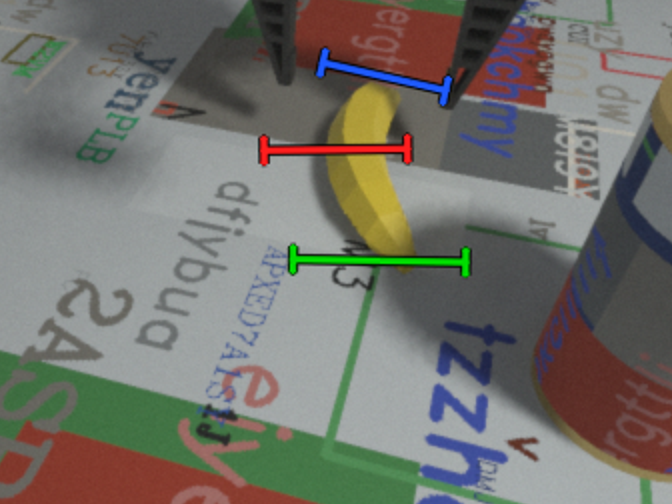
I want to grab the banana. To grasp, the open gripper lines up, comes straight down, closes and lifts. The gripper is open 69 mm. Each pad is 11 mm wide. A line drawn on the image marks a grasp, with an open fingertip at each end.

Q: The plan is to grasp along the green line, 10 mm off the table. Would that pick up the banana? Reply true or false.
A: false
